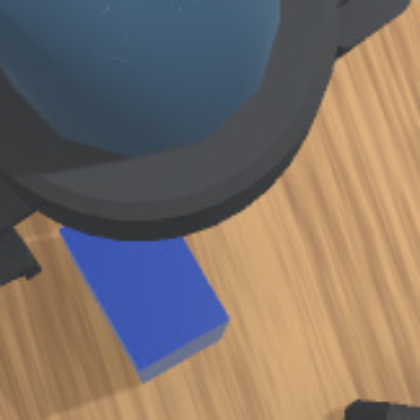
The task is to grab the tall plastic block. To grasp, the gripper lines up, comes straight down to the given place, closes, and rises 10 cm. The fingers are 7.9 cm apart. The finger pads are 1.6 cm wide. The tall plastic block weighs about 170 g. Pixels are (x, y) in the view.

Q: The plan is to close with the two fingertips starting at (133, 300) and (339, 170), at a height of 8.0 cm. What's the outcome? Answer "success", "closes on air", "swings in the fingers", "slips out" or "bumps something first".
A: bumps something first
